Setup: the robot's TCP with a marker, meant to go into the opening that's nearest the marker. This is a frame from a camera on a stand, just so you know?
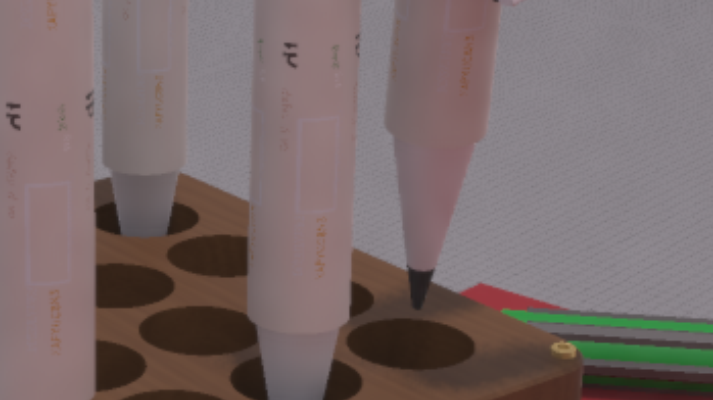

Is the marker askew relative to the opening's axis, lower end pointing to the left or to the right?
Left
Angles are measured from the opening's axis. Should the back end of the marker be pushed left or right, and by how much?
Left, 2.4°
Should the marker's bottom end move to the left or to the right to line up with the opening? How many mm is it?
1 mm left
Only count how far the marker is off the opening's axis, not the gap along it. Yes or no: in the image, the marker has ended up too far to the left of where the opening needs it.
No
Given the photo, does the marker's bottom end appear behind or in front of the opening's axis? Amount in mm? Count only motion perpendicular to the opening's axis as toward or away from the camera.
1 mm behind
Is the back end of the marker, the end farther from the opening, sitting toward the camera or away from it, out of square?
Toward the camera
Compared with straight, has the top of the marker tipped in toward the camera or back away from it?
It has tipped 9.6 degrees in toward the camera.
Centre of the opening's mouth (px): (410,343)
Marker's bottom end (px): (417,307)
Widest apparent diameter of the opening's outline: 129 px
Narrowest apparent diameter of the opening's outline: 51 px
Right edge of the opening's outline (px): (475,347)
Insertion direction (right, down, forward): [0.02, 0.93, 0.36]
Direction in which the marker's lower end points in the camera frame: [0.01, 0.86, 0.51]
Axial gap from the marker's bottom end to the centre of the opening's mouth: 7 mm
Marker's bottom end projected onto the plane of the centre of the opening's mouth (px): (415,342)
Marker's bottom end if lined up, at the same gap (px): (412,308)
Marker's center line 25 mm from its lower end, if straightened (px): (423,177)
